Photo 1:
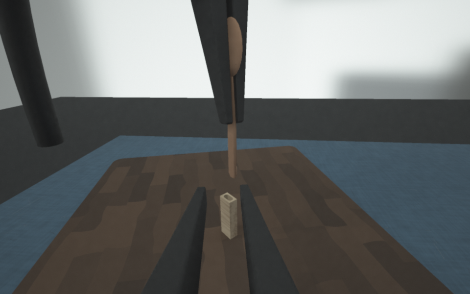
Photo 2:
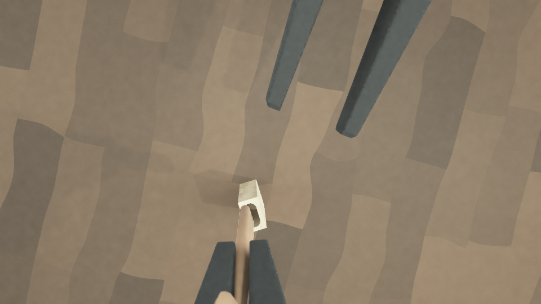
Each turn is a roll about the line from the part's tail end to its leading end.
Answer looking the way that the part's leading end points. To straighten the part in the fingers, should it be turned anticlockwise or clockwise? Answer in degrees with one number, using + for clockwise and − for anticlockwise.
13
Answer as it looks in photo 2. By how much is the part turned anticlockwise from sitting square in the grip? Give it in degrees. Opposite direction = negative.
13
